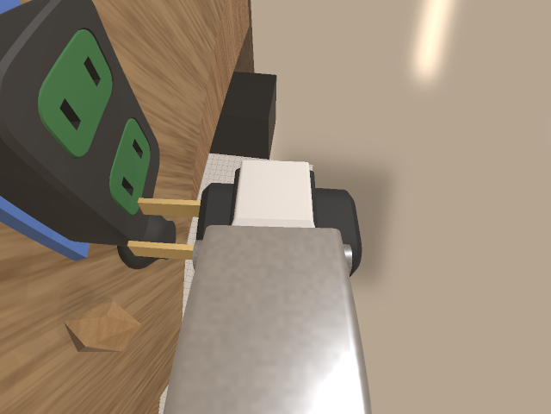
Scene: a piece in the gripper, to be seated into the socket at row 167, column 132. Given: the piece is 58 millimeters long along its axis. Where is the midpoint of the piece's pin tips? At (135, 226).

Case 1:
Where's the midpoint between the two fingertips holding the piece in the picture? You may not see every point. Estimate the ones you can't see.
(273, 210)

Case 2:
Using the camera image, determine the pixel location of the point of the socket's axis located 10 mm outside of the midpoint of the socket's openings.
(164, 167)

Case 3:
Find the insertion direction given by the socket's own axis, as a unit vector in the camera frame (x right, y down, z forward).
[-1.00, -0.03, -0.01]

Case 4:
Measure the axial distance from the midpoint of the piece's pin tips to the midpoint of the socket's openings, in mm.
4

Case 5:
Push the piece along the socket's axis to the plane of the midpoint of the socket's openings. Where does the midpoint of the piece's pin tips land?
(121, 225)

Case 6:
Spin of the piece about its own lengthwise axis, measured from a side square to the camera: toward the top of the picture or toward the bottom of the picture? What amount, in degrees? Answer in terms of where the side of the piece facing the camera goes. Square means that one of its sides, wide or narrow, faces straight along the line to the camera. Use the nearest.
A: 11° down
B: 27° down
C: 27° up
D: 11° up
C

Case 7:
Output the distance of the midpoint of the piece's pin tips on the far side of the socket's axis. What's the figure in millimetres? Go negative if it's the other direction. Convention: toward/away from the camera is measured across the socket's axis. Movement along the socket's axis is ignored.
-6

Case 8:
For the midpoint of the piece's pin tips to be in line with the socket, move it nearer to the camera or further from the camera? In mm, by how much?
6 mm further

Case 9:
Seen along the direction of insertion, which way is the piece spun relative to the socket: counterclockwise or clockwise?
It's spun clockwise.

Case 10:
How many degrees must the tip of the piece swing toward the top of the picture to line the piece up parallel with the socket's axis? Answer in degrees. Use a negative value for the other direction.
-1

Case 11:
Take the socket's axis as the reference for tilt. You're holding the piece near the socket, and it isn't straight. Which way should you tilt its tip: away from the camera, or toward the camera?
away

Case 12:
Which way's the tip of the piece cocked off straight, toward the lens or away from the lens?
Toward
